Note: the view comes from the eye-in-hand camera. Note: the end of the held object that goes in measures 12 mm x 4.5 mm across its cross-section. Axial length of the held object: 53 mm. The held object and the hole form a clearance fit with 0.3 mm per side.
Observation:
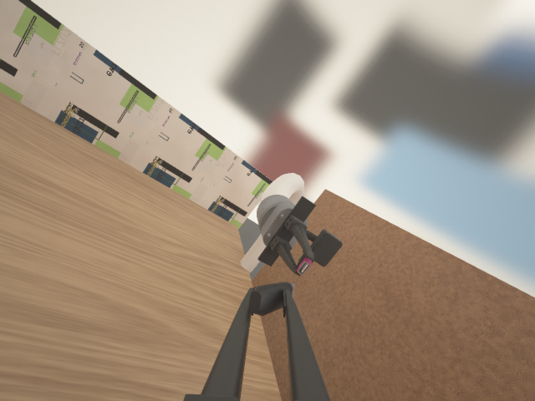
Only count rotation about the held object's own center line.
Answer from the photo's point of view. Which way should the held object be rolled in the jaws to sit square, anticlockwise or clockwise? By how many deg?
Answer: Anticlockwise, 7°
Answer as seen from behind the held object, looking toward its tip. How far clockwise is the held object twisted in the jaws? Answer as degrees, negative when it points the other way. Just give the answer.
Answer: 7
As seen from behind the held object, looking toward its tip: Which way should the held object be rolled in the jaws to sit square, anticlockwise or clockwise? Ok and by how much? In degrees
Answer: Anticlockwise, 7°
